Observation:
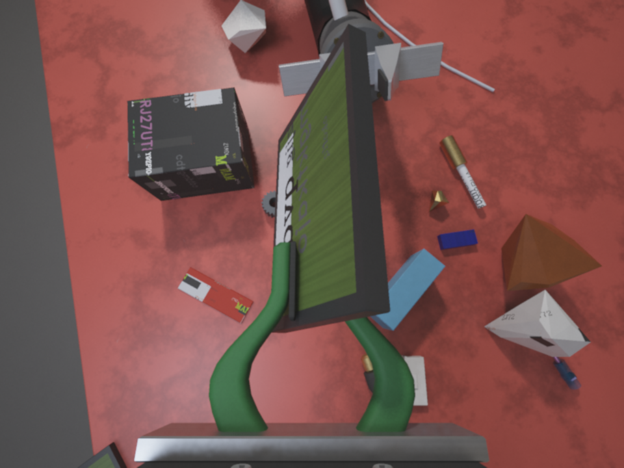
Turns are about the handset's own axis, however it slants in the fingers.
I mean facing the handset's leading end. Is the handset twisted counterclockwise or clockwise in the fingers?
Counterclockwise
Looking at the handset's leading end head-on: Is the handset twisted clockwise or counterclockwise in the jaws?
Counterclockwise
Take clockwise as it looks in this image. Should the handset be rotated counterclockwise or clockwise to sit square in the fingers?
Counterclockwise
